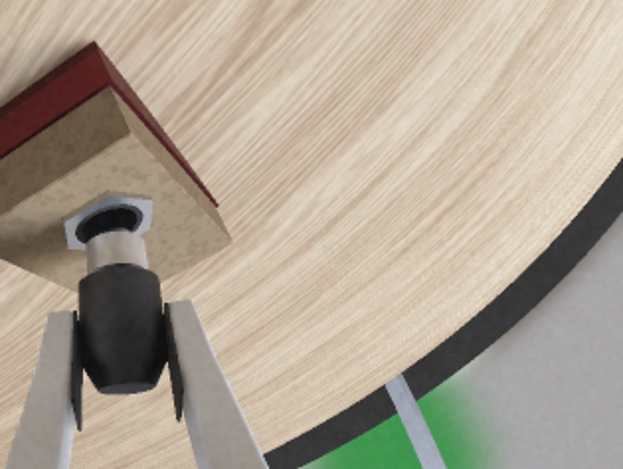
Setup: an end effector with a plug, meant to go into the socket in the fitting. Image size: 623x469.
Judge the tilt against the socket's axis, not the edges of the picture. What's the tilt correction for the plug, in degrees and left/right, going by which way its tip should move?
12° left

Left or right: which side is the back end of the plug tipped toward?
Left
